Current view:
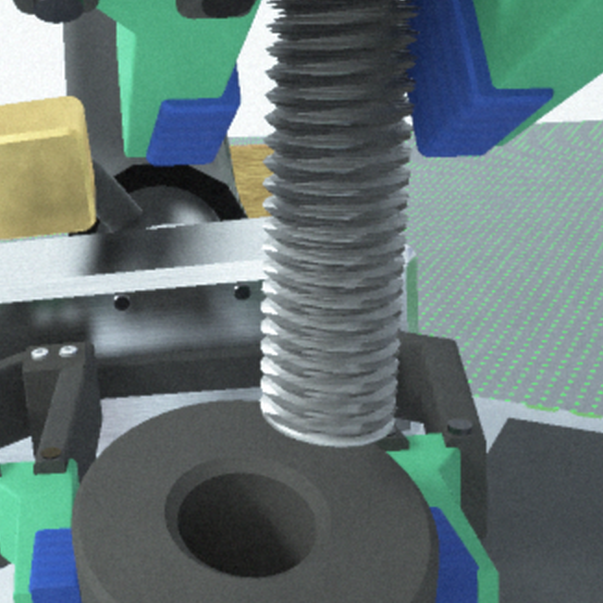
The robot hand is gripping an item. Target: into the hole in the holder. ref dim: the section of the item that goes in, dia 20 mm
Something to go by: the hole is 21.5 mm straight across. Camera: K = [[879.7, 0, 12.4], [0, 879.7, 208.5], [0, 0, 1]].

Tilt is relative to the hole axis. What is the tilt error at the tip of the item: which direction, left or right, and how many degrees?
Left, 2°
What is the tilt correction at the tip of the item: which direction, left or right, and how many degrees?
Right, 2°
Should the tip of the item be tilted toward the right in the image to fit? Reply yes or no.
yes
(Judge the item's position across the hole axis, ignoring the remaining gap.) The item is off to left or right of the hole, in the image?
Right
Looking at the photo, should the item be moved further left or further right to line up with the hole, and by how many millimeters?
Further left, 12.1 mm
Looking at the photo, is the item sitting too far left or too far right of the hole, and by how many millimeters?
Too far right, 12.1 mm
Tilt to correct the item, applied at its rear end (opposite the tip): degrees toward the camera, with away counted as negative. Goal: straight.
11°
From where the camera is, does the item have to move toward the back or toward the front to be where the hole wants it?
front
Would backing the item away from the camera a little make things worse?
Yes
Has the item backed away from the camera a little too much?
Yes
